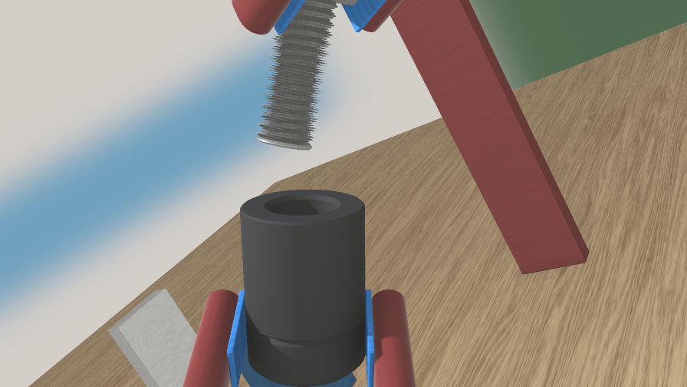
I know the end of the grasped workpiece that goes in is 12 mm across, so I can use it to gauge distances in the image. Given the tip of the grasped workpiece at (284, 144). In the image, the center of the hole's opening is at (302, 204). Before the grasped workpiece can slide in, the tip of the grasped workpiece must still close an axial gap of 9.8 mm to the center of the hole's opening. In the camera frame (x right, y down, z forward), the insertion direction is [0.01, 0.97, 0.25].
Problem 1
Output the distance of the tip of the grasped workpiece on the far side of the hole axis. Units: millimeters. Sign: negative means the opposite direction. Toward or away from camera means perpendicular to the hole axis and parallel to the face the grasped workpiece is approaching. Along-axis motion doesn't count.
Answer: 11.3
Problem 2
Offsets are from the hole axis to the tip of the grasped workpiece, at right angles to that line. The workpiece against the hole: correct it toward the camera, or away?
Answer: toward the camera
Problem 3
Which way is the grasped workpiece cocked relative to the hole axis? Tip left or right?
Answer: Left
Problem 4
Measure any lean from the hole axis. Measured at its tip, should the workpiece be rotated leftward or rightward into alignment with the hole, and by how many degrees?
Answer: Rightward, 12°
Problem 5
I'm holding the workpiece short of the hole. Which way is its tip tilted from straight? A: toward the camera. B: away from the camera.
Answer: A
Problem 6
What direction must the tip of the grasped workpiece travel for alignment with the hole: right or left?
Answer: Right
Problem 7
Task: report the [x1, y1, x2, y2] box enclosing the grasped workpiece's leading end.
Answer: [256, 139, 311, 150]
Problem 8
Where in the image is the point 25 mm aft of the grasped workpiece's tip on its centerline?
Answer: (305, 22)
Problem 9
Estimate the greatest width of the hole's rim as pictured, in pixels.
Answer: 68 px
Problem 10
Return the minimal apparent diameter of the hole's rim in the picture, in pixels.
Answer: 19 px
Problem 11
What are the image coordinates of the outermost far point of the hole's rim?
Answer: (301, 195)
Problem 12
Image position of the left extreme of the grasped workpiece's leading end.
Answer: (256, 139)
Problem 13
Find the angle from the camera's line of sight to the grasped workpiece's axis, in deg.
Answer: 84°
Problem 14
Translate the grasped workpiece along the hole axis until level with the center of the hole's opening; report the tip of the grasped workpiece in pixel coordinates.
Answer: (285, 190)
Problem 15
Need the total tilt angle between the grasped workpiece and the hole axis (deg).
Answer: 13°
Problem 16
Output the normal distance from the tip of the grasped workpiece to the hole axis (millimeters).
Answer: 11.7 mm
